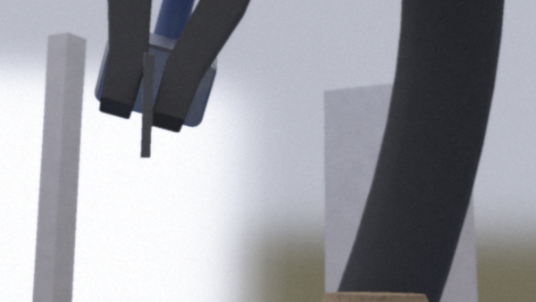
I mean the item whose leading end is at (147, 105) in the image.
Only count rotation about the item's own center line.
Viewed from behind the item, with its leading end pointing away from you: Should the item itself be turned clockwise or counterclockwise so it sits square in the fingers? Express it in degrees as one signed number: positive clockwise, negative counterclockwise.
-13

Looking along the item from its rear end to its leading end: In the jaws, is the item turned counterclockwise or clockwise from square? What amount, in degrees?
clockwise, 13°
